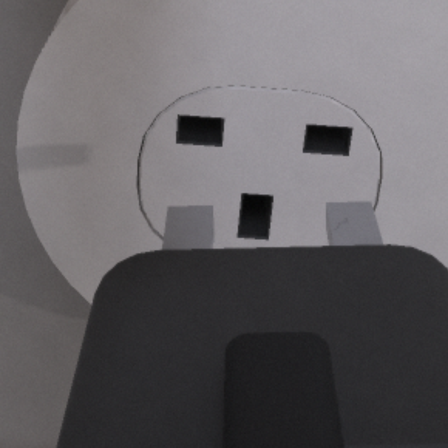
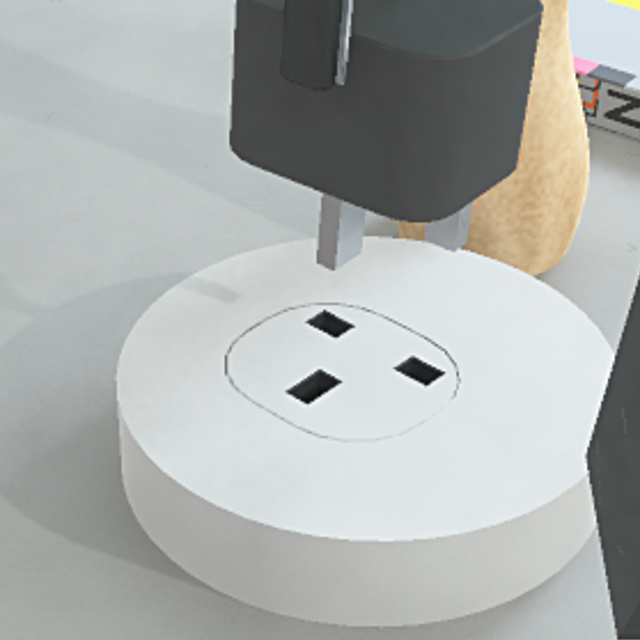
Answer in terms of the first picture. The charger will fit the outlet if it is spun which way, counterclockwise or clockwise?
clockwise
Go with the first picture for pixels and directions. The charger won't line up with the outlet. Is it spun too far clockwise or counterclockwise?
It's spun 6° too far counterclockwise.
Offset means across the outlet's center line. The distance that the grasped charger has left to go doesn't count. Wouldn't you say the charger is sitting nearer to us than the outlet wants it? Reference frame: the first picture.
Yes
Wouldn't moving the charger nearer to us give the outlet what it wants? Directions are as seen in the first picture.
No
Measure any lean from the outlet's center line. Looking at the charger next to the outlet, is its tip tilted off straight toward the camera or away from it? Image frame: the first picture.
Its tip is tilted off away from the camera.
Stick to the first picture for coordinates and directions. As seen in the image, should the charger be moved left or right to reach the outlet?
Left
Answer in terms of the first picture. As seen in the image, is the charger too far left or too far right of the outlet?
Too far right
